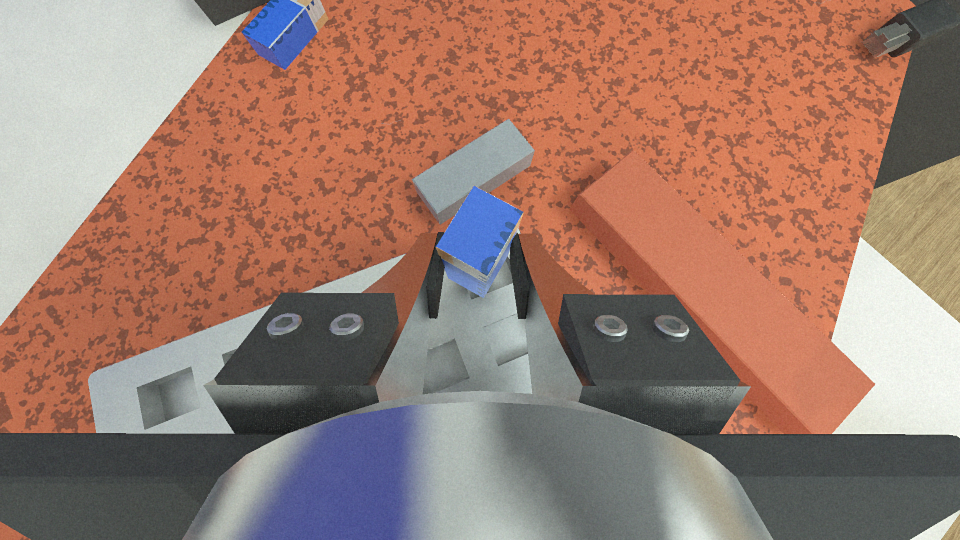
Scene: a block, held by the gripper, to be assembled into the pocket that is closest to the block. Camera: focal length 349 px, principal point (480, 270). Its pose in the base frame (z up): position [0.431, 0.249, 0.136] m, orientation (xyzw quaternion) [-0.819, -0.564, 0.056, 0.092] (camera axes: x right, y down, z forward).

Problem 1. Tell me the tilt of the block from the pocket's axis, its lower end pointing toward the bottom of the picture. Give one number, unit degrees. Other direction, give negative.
0
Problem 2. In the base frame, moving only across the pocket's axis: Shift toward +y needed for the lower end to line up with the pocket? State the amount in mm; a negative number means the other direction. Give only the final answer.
3
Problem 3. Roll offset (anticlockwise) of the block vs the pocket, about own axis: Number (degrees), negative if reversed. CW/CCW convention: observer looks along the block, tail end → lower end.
38
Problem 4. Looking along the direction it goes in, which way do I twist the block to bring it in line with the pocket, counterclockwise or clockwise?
Twist it 38° clockwise.
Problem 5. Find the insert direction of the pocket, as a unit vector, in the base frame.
[0.00, 0.00, -1.00]
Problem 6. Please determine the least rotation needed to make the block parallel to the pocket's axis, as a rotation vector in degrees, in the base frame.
[0, 0, 0]
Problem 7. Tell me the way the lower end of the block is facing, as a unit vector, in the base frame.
[0.00, 0.00, -1.00]
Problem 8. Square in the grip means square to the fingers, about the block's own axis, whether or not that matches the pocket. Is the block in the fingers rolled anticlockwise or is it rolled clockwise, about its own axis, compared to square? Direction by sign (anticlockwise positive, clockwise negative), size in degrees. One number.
-29
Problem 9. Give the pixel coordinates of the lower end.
(478, 265)
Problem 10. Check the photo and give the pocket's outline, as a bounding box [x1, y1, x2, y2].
[456, 245, 518, 299]
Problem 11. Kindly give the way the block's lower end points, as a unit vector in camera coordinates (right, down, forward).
[-0.01, 0.21, 0.98]
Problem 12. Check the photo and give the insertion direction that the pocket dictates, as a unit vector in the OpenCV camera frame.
[-0.01, 0.21, 0.98]
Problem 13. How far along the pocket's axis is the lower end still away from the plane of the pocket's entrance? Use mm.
Unclear from nearly end-on: probably 7 to 22 mm. A look from the side would help.
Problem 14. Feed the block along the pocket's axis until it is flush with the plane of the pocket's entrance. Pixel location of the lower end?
(478, 271)
